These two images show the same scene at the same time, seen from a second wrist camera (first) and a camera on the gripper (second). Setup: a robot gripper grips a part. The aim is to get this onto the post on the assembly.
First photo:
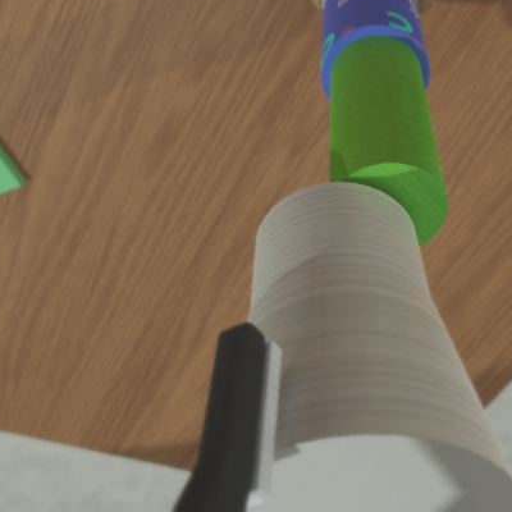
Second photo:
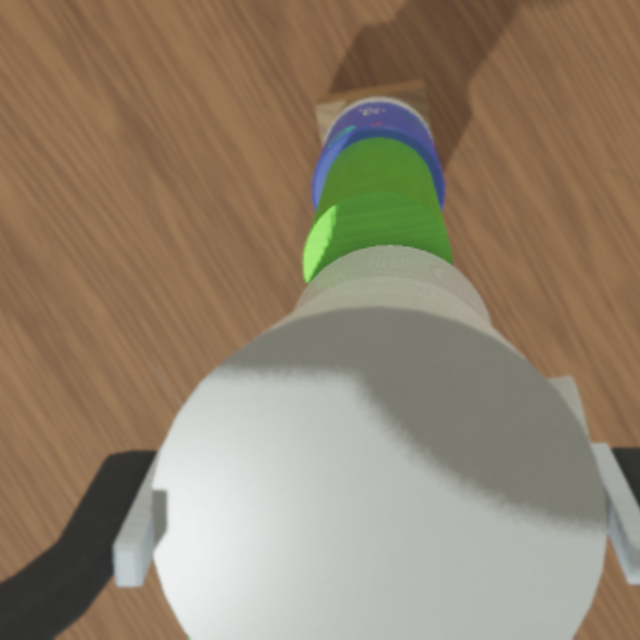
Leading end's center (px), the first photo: (336, 247)
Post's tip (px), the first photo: (388, 211)
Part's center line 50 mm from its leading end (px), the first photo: (353, 484)
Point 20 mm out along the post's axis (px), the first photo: (395, 287)
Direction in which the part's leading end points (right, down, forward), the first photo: [-0.05, -0.59, 0.81]
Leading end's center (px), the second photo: (390, 345)
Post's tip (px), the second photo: (378, 264)
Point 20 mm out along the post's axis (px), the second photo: (377, 307)
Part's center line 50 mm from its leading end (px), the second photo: (379, 492)
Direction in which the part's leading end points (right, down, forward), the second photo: [0.04, -0.15, 0.99]
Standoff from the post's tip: 2 mm
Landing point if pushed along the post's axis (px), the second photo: (390, 340)
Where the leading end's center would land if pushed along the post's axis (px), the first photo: (336, 240)
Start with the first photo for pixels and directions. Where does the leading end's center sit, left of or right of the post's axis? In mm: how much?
Left, 10 mm
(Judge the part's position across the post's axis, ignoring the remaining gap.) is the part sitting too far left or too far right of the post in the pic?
too far left
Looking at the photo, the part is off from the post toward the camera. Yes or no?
No
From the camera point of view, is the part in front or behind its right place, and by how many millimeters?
Behind, 7 mm
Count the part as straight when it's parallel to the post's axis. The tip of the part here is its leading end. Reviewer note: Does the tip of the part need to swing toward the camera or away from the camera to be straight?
The tip needs to swing 3° toward the camera.
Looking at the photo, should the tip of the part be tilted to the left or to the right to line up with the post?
To the right.
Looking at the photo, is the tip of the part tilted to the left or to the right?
To the left.
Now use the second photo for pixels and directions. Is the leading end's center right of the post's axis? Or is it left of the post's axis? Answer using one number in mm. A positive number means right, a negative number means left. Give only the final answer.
2
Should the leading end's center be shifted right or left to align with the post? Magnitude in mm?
Left, 2 mm
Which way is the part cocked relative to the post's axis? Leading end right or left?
Right
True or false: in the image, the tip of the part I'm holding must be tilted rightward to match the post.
False
